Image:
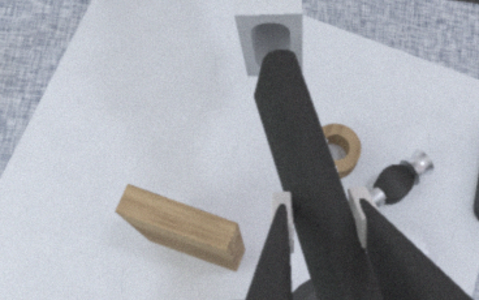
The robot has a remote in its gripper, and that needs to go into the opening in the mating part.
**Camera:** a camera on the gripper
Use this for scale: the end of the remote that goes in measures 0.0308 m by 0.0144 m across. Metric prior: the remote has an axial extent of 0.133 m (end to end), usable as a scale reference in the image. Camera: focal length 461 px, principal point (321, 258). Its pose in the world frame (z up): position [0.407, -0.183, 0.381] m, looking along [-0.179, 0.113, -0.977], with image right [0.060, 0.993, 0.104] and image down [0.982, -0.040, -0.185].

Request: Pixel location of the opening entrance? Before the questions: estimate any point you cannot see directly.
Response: (272, 48)

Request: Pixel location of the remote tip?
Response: (273, 76)

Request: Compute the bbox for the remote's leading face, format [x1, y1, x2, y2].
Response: [255, 49, 293, 100]

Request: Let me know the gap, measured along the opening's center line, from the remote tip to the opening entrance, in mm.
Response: 12

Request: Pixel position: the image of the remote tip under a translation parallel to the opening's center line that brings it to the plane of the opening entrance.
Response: (272, 51)

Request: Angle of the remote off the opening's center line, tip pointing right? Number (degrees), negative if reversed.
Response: -13.2

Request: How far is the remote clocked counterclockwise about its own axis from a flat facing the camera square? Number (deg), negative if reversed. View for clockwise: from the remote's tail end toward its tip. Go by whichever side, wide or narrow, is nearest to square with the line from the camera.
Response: -25.8

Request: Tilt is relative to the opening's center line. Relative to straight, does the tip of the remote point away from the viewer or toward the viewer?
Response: away

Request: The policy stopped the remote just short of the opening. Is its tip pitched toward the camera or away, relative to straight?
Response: Its tip is pitched away from the camera.

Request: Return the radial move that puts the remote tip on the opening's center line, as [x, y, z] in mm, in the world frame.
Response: [0.1, -0.2, 2.1]

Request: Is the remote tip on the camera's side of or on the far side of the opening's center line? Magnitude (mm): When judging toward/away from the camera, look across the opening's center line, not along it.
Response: 2 mm to the far side

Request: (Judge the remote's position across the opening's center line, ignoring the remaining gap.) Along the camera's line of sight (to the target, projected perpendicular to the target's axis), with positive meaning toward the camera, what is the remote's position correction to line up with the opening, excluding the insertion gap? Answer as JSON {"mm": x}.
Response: {"mm": 2}

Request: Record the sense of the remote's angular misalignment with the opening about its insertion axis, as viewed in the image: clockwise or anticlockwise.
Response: clockwise

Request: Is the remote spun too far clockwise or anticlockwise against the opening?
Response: clockwise

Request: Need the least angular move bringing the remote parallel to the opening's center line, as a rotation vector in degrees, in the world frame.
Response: [0, 10, -13]

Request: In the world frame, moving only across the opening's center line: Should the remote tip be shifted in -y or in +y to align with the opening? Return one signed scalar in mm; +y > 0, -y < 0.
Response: 0

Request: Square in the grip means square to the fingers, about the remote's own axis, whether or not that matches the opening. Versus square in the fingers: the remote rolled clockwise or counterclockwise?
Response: clockwise
